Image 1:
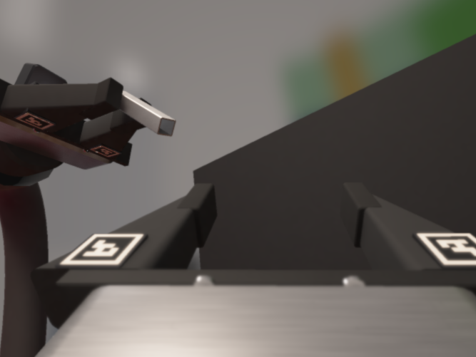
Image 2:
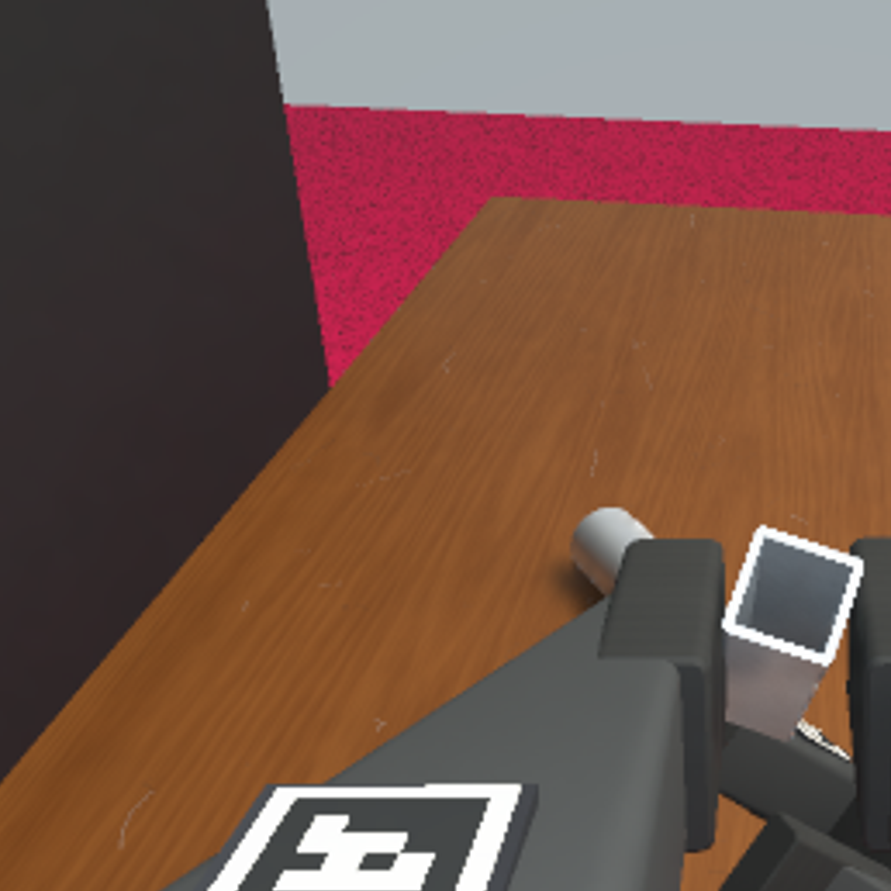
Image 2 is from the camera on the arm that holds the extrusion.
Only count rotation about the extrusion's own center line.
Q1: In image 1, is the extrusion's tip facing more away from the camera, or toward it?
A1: Toward
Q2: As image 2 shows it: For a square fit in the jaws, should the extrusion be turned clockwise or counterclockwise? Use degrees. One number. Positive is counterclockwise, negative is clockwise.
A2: 19.0
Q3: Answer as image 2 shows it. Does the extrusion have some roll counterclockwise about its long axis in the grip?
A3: No
